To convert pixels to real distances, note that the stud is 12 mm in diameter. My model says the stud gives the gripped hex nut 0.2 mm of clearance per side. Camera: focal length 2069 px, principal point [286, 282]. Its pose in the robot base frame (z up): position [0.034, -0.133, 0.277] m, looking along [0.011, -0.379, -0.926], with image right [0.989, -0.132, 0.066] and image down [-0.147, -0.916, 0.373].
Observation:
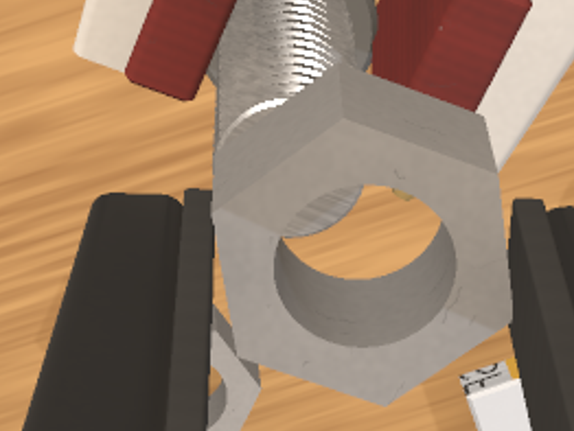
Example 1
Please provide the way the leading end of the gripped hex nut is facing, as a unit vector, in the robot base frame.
[0.07, 0.09, -0.99]
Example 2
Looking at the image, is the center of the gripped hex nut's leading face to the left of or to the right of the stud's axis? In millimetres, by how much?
right, 4.9 mm
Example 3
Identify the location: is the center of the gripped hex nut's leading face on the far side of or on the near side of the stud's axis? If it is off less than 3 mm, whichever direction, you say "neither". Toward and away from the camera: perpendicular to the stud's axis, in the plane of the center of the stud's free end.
neither
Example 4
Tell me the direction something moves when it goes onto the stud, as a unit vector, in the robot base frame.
[0.07, 0.09, -0.99]
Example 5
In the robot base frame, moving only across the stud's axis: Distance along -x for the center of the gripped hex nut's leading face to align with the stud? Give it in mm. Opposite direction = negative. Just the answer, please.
4.9
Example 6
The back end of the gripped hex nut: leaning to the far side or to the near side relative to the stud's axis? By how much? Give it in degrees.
0 degrees
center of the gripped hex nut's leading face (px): [358, 203]
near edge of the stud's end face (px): [284, 100]
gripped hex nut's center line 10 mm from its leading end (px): [364, 266]
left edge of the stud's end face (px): [213, 176]
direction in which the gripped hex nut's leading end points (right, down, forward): [-0.01, -0.46, 0.89]
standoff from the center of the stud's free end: 6.6 mm
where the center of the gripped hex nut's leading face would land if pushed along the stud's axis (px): [354, 165]
